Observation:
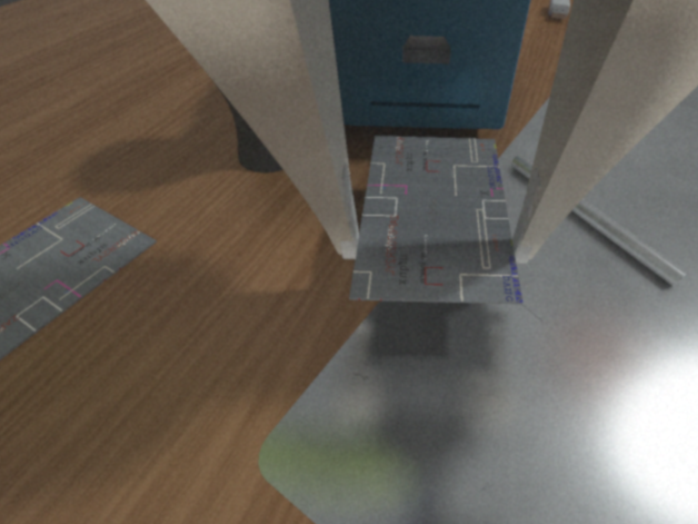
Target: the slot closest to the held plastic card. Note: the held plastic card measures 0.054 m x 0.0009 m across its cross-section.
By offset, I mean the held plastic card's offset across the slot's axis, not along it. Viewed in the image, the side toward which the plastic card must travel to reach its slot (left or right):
Left
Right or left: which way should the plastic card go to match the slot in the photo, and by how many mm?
Left, 5 mm
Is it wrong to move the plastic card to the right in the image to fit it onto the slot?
Yes
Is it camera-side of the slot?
Yes.
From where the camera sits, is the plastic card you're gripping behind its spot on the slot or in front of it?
In front
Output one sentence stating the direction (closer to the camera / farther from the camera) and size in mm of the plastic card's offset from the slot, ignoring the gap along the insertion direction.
The plastic card is 2 mm closer to the camera.
